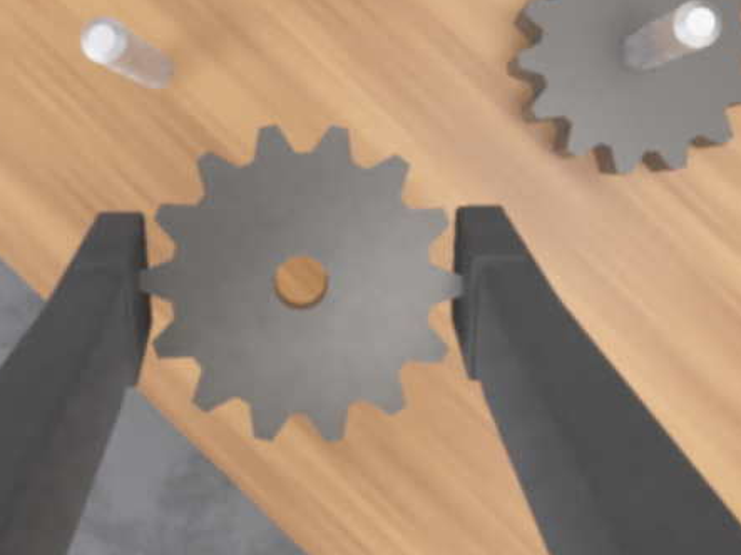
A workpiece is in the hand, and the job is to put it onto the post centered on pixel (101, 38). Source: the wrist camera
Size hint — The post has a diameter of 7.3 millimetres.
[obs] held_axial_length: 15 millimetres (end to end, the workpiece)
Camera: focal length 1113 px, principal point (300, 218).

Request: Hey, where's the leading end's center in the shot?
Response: (301, 278)
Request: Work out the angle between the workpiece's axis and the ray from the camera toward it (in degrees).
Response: 2°
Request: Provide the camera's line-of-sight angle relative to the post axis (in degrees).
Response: 15°
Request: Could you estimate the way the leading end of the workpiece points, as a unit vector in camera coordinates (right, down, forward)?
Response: [0.00, 0.01, 1.00]
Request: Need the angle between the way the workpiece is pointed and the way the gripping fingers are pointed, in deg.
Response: 24°
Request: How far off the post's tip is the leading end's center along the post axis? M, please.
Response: 0.0016 m
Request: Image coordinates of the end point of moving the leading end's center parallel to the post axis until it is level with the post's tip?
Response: (301, 277)
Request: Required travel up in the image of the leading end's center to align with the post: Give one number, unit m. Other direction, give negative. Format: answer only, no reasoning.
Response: 0.0376
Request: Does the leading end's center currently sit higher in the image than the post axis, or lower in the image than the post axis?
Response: lower
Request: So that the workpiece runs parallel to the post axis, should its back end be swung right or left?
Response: left
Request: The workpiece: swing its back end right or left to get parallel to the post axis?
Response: left
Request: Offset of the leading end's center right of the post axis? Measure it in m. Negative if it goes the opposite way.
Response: 0.0315
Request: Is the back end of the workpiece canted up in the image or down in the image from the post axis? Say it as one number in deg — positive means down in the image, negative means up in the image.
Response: -2
